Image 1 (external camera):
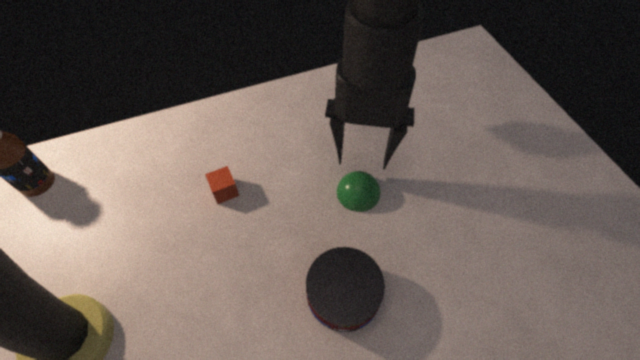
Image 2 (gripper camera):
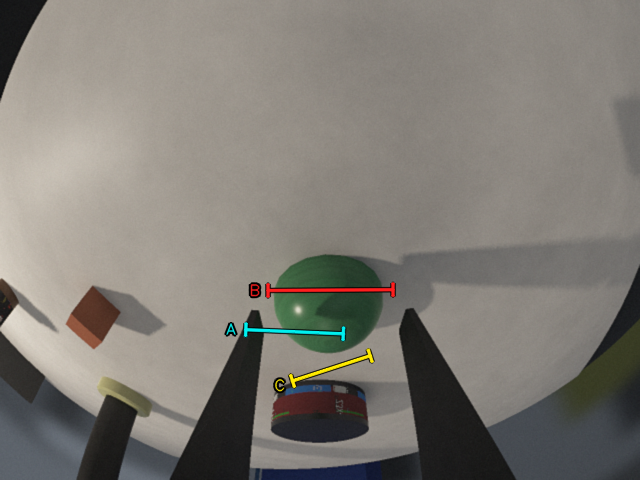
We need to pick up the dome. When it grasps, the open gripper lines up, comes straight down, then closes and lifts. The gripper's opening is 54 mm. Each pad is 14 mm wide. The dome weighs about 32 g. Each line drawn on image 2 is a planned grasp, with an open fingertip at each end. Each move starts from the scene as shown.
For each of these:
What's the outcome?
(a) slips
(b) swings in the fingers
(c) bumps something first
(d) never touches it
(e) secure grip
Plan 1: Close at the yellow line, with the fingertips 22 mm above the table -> d
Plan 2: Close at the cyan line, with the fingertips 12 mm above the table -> c
